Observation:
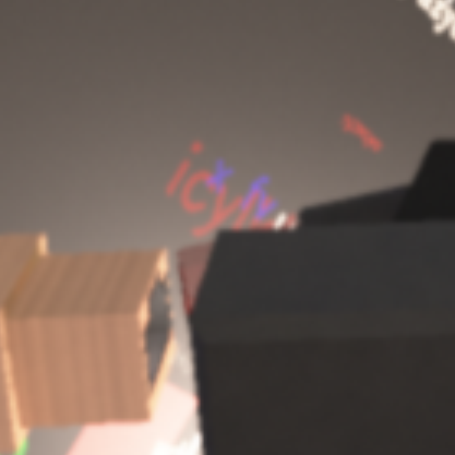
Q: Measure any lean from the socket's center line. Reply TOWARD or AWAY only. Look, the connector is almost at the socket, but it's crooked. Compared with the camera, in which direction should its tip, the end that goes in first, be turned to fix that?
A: AWAY
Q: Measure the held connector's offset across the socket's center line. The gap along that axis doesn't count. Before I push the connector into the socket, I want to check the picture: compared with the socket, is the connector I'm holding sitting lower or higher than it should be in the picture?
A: higher
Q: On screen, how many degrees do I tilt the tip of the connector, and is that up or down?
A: 11°, up
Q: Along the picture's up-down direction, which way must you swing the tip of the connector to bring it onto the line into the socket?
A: Upward
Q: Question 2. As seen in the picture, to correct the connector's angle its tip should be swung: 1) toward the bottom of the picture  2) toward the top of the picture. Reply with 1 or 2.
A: 2
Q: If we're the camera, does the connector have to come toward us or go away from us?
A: away from us
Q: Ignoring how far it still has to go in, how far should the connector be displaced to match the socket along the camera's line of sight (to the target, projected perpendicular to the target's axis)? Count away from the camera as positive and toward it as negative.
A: +10.5 mm
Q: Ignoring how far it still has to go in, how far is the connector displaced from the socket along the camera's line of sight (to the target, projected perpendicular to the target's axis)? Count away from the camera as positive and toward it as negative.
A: -10.5 mm
